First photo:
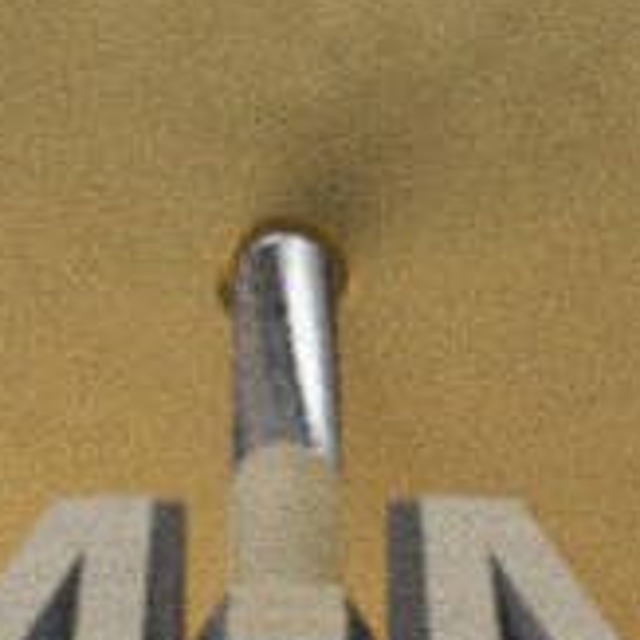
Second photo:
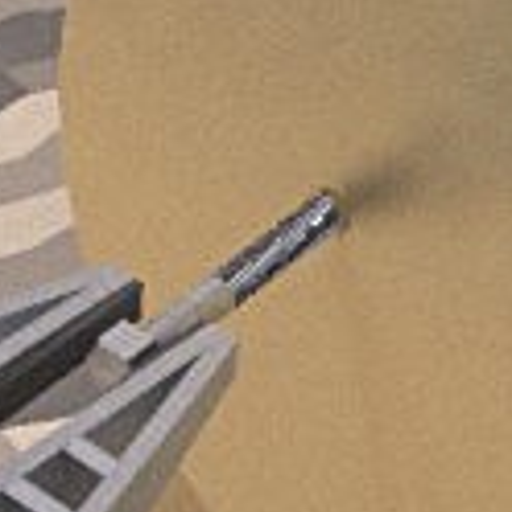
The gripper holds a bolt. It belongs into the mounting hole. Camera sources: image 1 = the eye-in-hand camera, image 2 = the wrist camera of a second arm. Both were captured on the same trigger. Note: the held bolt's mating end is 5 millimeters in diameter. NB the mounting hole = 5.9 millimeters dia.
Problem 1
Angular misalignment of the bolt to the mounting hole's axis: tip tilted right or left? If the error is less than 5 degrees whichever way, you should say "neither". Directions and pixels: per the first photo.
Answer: left
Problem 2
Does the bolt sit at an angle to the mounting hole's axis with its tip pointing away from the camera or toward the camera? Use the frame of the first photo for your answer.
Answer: toward
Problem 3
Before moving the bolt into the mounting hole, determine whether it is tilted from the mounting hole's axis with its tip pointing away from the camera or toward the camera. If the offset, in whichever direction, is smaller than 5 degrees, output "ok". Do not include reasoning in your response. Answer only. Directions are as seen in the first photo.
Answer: ok
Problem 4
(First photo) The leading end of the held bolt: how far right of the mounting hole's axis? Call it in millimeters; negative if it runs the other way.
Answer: 0
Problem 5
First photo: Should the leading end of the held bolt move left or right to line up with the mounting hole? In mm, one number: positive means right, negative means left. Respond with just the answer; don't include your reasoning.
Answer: 0
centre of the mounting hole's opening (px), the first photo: (288, 281)
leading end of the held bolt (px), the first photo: (286, 277)
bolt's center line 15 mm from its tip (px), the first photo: (286, 438)
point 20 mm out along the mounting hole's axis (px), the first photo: (234, 472)
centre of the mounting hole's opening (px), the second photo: (329, 213)
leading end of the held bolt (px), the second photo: (326, 212)
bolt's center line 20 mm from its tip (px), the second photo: (215, 296)
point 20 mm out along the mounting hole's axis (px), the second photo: (204, 279)
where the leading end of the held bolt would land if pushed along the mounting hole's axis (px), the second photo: (329, 210)
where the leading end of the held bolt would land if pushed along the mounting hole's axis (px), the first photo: (287, 273)
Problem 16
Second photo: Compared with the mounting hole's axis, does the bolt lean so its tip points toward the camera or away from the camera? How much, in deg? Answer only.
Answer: 1.5 degrees away
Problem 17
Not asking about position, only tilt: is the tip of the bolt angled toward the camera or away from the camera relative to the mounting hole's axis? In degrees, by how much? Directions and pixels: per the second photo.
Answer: 1.5 degrees away
